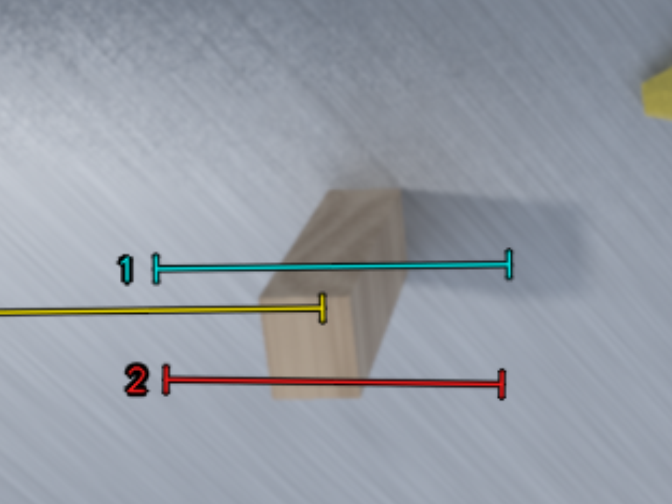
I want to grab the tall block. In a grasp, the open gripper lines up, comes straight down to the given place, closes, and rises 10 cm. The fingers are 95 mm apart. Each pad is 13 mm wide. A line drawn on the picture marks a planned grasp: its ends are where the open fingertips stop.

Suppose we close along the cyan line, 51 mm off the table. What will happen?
It's held firmly, and lifts cleanly.
